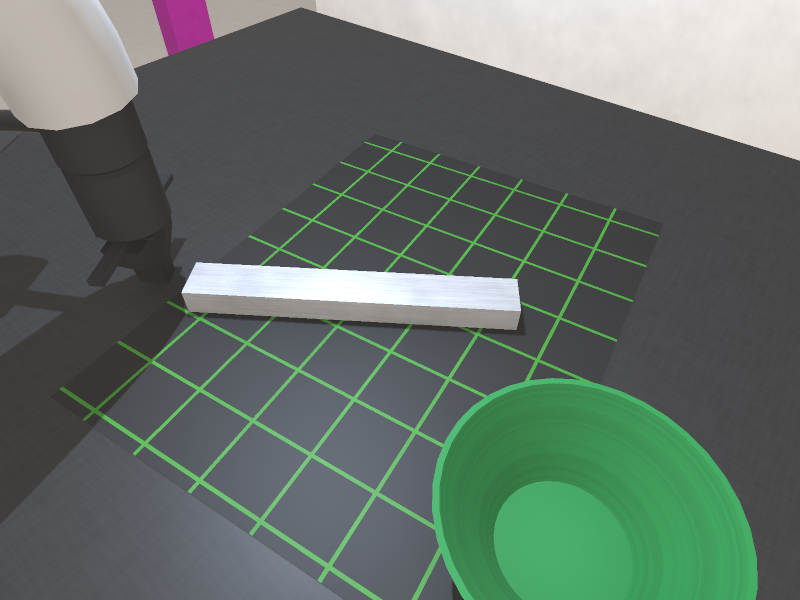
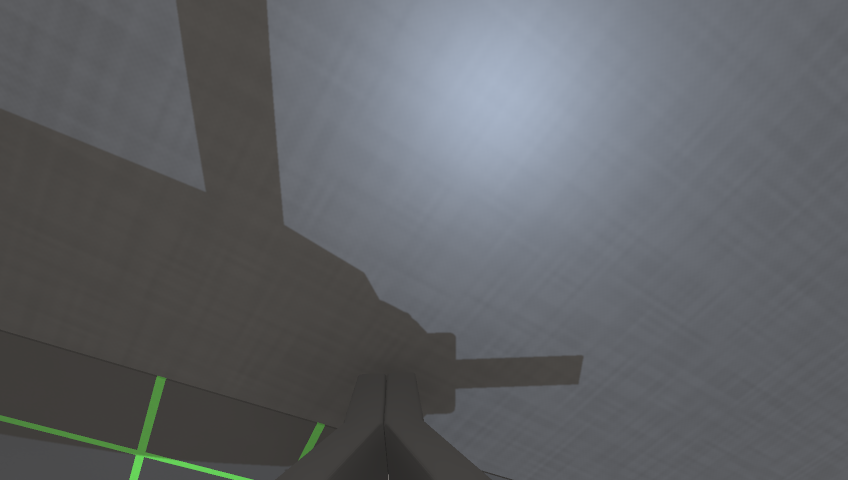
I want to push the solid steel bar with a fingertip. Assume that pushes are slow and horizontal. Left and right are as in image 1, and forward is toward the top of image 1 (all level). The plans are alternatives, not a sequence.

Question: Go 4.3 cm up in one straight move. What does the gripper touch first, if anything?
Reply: Nothing

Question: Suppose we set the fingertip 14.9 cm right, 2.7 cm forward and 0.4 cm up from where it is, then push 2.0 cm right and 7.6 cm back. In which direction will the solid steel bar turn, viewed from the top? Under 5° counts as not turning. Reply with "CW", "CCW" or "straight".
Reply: straight
